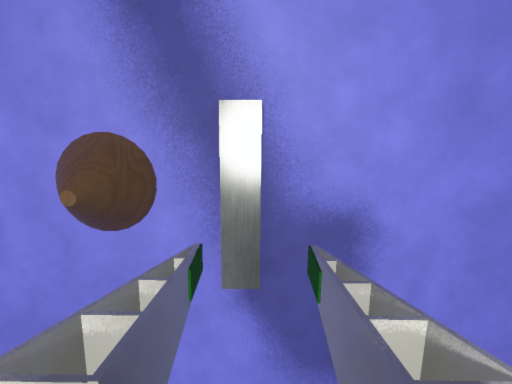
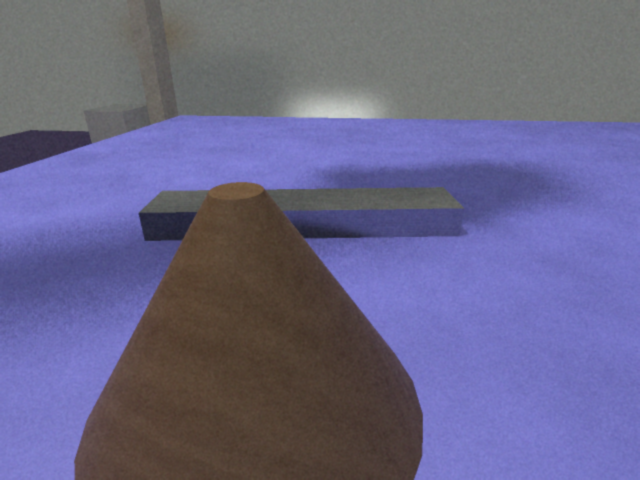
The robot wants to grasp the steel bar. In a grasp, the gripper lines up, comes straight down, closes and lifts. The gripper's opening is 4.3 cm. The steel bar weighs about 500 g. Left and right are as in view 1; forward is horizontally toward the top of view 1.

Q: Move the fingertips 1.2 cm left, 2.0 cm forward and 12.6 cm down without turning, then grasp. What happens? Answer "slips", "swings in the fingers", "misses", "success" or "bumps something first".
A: success
